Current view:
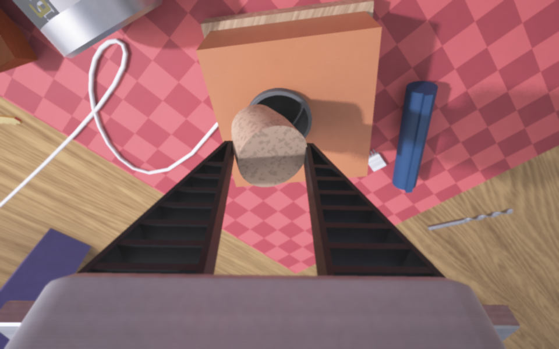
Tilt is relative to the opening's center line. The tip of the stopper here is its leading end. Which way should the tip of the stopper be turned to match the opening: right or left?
Right
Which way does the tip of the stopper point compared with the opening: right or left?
Left
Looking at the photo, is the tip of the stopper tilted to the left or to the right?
To the left.
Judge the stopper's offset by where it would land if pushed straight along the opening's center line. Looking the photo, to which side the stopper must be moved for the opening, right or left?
Right
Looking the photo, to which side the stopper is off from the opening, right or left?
Left
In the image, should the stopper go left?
No
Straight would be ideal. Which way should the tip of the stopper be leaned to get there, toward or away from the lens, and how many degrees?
Toward the lens, 3°
